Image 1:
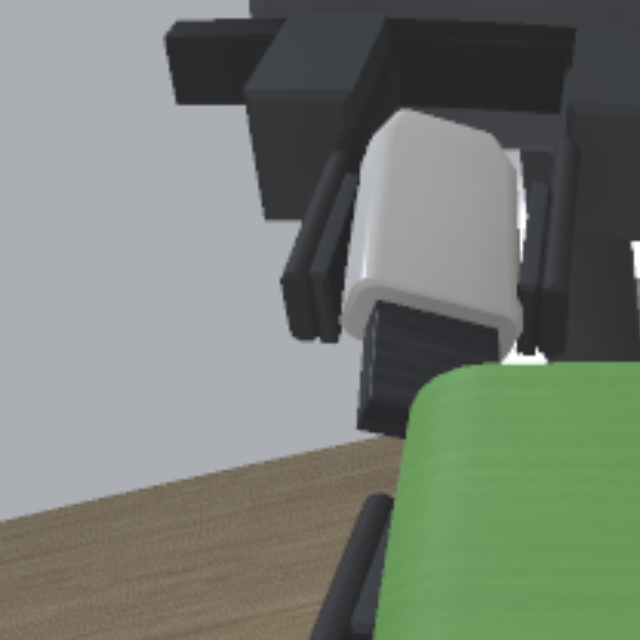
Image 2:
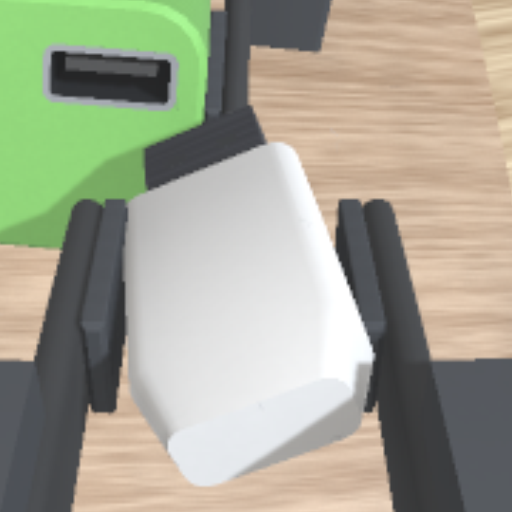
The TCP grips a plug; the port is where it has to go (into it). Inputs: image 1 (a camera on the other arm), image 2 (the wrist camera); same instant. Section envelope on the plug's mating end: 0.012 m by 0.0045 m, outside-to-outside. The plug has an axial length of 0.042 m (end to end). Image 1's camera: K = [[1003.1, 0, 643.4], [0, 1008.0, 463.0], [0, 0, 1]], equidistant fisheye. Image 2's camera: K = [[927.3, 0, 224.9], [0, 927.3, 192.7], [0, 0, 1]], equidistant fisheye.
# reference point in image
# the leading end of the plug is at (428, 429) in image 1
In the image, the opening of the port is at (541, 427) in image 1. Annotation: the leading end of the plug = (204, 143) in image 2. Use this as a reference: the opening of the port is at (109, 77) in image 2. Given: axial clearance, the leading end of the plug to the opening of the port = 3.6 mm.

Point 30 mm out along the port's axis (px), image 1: (562, 188)
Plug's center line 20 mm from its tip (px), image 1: (433, 270)
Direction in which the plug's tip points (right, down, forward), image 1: [0.11, 0.80, -0.58]
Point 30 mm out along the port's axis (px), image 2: (65, 230)
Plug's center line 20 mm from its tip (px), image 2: (226, 250)
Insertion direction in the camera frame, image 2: [0.00, -0.49, 0.87]
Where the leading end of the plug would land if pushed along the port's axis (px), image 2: (205, 128)
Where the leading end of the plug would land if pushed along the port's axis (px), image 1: (423, 464)
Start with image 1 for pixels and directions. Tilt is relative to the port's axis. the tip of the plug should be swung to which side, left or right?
left
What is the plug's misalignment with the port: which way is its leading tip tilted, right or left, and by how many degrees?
Right, 6.5 degrees
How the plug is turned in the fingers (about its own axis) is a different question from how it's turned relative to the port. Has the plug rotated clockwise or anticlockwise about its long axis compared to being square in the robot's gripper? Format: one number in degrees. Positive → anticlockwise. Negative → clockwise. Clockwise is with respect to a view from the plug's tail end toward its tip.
21.2
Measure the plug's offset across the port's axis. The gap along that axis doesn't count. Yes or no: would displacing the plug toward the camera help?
Yes
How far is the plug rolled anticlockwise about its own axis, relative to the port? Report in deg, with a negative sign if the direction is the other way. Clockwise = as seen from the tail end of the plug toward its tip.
27.2
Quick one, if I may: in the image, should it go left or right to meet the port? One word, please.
right
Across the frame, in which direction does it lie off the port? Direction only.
left
